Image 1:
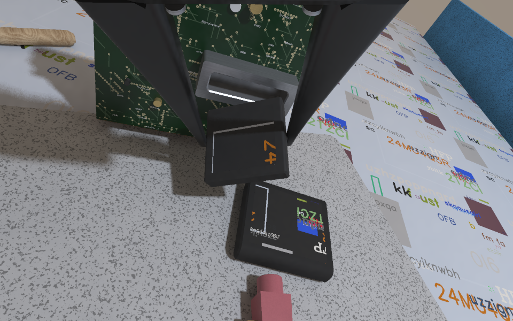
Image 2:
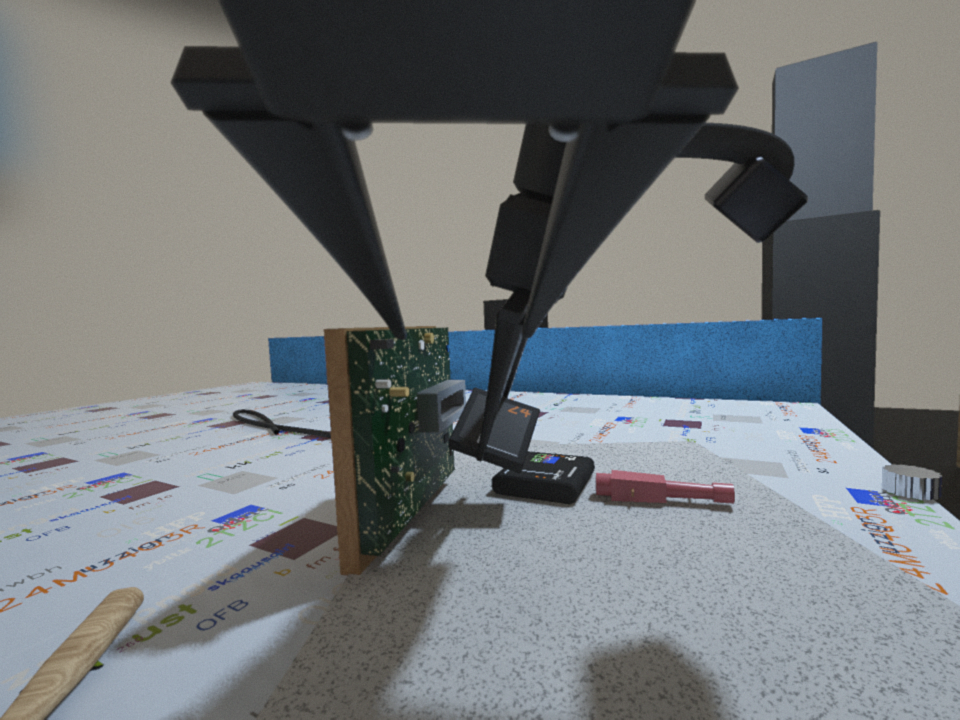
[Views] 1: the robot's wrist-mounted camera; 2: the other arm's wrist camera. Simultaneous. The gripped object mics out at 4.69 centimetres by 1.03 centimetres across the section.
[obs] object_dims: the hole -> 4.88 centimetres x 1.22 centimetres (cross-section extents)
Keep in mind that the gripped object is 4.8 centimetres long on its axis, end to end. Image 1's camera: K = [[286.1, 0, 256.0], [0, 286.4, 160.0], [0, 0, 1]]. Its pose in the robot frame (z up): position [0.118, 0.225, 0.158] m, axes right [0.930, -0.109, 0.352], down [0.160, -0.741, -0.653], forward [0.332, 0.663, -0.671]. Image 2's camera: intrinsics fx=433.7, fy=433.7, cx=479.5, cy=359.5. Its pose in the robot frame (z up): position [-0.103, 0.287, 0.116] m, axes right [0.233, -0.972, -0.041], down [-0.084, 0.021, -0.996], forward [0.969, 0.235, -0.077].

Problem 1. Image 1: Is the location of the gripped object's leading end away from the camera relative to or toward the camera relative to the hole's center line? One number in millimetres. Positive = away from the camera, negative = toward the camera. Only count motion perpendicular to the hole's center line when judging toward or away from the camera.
7.3

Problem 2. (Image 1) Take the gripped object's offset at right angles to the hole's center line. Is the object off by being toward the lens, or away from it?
Away from the lens, 7.3 mm.

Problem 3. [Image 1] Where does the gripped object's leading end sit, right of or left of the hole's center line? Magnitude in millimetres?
Left, 3.5 mm

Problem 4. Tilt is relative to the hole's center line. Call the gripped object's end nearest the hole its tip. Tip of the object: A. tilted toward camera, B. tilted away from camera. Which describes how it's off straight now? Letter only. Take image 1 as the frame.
A

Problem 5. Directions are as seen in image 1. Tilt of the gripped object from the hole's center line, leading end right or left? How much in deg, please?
Right, 6.2 deg

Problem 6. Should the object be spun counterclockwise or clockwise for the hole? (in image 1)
Clockwise

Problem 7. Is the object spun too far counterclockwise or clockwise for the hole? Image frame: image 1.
Counterclockwise

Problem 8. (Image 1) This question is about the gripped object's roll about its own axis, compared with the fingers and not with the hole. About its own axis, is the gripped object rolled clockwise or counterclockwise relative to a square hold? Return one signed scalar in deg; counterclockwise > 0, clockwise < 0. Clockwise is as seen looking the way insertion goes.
17.7
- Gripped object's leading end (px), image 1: (245, 107)
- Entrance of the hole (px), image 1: (248, 91)
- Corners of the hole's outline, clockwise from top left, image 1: (211, 72), (289, 93), (281, 108), (206, 90)
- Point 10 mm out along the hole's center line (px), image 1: (250, 101)
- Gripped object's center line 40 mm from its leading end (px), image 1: (246, 167)
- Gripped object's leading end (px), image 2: (461, 416)
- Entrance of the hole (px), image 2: (453, 403)
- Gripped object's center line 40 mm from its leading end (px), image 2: (519, 436)
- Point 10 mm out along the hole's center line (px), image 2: (468, 403)
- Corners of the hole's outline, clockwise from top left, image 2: (441, 401), (463, 389), (463, 406), (442, 421)
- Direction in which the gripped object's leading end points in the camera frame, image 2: [-0.94, -0.30, 0.16]
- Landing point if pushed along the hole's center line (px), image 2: (454, 416)
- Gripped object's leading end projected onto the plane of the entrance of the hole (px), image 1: (244, 102)
